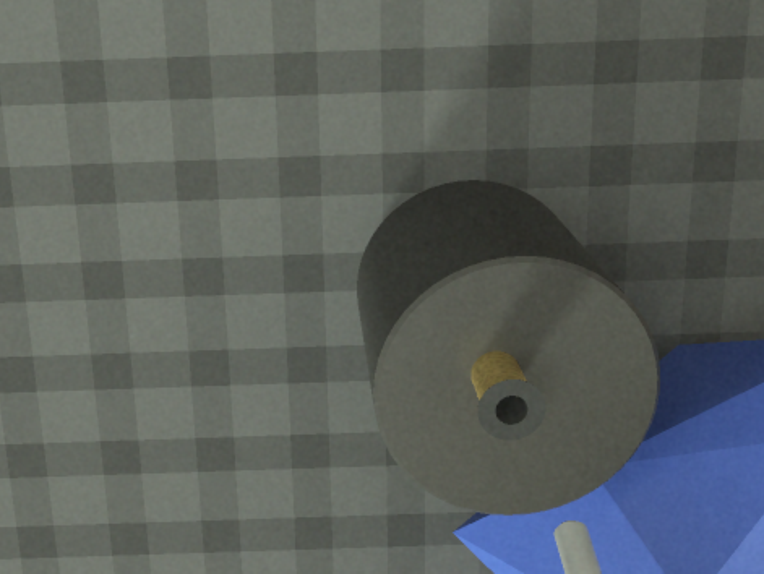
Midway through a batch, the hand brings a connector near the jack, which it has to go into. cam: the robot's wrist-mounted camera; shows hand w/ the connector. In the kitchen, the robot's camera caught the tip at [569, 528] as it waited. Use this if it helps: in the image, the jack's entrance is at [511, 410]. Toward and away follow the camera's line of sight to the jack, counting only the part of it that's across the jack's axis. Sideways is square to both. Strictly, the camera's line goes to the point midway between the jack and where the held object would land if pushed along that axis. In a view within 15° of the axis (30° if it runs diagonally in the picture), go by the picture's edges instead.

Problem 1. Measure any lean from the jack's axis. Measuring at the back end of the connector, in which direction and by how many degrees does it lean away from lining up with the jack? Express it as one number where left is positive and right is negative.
+6°
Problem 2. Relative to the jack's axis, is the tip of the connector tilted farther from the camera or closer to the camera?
Closer
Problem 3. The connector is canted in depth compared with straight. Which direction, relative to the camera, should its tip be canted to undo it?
Away from the camera
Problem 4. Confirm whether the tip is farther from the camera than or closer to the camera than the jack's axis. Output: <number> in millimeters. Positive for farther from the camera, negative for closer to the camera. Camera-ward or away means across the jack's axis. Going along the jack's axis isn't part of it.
1.9
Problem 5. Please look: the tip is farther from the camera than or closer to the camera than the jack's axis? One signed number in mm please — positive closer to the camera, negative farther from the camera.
-1.9
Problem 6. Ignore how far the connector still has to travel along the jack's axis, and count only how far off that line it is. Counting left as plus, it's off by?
-0.7 mm
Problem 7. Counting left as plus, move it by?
0.7 mm
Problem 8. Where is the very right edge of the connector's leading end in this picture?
[580, 524]
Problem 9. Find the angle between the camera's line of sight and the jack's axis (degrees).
32°
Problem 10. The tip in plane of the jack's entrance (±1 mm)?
No
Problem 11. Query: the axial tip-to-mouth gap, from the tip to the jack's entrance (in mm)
25.5 mm
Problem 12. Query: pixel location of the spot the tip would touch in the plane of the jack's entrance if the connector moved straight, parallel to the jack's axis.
[520, 419]
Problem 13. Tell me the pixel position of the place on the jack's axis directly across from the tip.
[558, 517]
